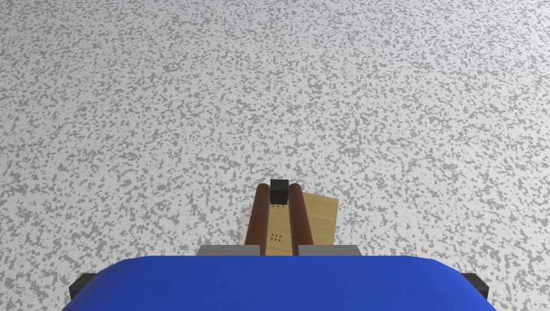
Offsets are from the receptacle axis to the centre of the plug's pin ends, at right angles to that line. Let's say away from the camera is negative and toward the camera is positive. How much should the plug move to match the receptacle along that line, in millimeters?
+6.1 mm
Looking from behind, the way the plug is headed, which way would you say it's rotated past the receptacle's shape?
Counterclockwise.
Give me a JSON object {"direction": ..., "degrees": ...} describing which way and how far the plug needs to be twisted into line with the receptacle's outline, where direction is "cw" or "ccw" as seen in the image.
{"direction": "cw", "degrees": 12}
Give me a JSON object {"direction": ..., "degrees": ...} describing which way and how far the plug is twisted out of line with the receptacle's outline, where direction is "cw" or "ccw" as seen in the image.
{"direction": "ccw", "degrees": 12}
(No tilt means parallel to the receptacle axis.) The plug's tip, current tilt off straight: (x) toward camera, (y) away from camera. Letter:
x
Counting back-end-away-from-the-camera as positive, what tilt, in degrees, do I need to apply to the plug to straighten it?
-3 degrees
